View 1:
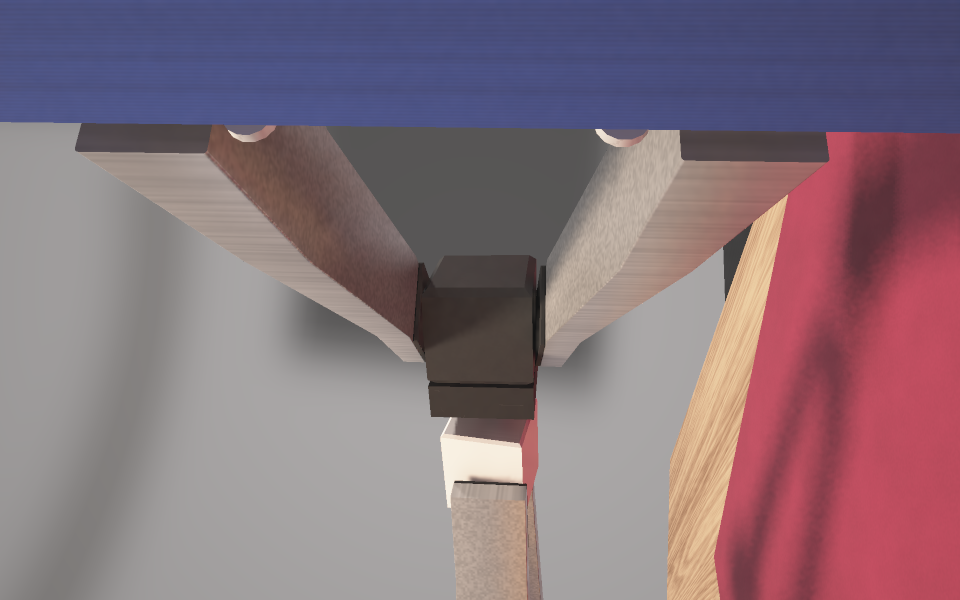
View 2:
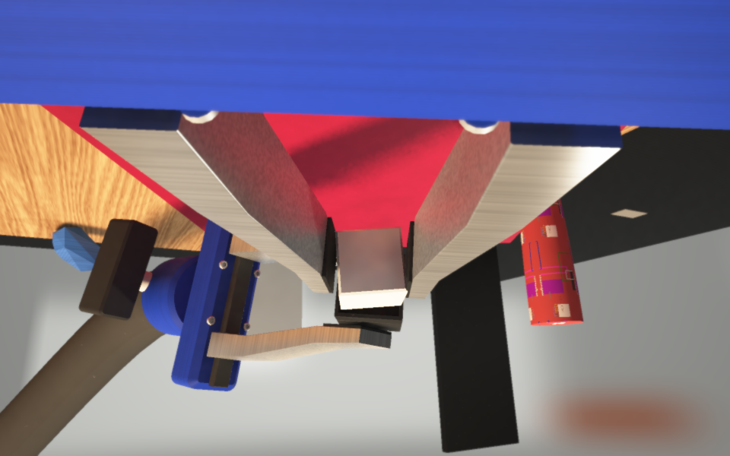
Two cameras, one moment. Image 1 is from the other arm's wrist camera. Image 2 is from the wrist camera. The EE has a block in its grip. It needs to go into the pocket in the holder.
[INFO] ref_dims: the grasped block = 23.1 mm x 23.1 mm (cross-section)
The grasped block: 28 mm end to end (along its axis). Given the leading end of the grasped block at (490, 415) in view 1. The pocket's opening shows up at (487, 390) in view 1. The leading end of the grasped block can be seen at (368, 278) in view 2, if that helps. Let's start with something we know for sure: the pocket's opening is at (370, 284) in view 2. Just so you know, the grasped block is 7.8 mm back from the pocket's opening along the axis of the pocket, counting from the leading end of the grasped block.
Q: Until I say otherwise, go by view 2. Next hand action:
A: Tilt the block's tail end 3.2° to the left, pivoting on its leading end. Twist it 8.3° clockwise, as seen from its tail end. Move the block 0.0006 m toward the bottom of the picture. Then push it straight in.
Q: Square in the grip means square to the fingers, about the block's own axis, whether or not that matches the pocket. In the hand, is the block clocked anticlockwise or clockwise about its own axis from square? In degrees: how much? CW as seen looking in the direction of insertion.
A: 8.3° anticlockwise
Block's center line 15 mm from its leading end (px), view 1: (492, 455)
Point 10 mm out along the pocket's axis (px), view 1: (489, 420)
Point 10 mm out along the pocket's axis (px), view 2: (369, 278)
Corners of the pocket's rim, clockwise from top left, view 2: (343, 254), (401, 257), (399, 316), (338, 312)
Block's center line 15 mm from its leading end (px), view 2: (369, 269)
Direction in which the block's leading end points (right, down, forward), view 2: [-0.01, 0.33, 0.94]
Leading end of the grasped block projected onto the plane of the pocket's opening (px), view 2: (369, 283)
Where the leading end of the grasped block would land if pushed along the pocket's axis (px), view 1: (489, 391)
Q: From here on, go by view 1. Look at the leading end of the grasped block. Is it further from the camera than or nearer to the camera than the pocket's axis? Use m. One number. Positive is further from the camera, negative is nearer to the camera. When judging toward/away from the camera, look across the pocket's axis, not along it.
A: -0.0006
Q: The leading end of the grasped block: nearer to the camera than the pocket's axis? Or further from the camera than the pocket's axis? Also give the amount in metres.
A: 0.0006 m nearer
